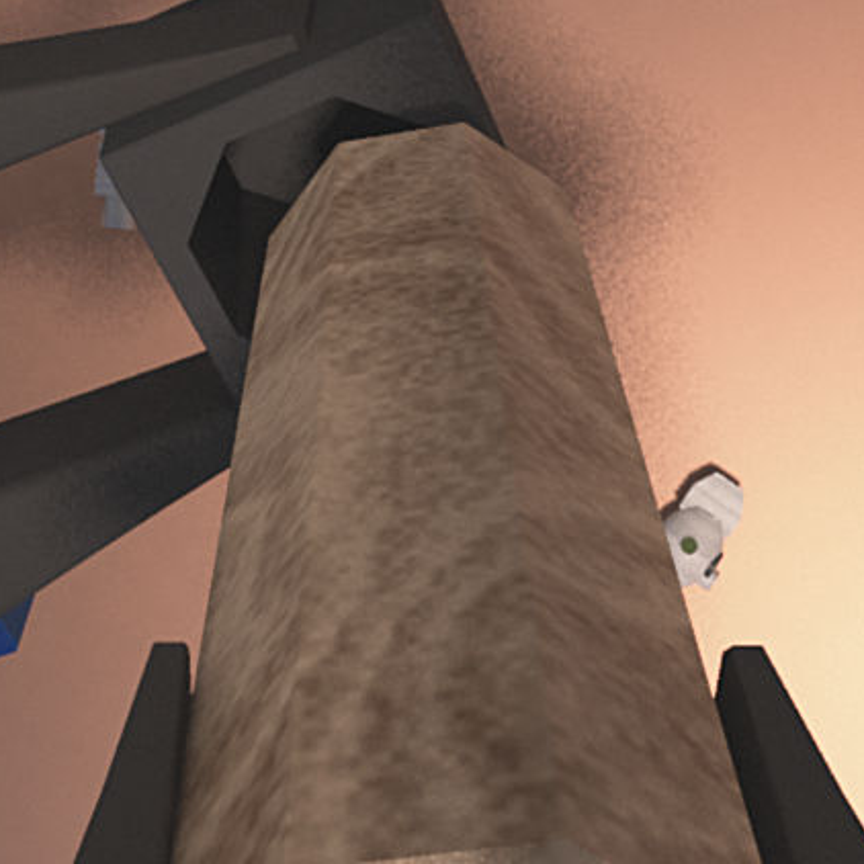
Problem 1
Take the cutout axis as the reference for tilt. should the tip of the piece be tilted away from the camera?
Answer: no
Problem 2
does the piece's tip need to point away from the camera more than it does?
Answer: no
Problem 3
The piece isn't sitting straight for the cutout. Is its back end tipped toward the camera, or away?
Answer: Toward
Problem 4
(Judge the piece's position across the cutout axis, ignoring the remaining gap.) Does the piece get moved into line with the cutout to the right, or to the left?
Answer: left
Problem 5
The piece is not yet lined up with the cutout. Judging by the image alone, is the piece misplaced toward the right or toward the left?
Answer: Toward the right
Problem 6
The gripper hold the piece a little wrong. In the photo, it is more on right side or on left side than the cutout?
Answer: Right side
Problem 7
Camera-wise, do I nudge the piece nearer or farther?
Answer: farther
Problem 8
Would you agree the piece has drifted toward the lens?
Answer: Yes
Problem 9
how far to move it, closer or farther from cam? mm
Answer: farther, 1.3 mm
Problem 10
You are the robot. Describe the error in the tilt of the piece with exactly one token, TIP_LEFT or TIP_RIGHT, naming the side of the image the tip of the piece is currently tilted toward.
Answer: TIP_RIGHT
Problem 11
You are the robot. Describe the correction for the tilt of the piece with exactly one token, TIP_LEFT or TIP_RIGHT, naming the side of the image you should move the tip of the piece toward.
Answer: TIP_LEFT
